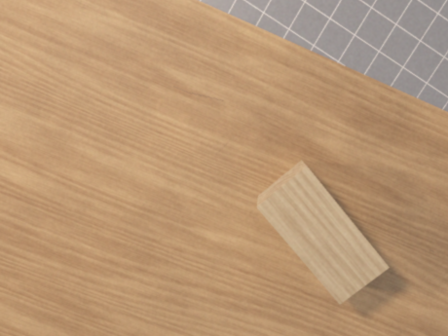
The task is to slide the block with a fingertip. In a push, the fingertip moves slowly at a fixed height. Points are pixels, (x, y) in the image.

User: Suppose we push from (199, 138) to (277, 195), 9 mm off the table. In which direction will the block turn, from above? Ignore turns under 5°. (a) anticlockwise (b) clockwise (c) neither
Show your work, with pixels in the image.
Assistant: In the image, it goes mostly right.
The center of mass is at (319, 229).
The push's line passes through the center of mass.
Pushing right, through the center of mass, slides it with almost no turn.
Answer: c
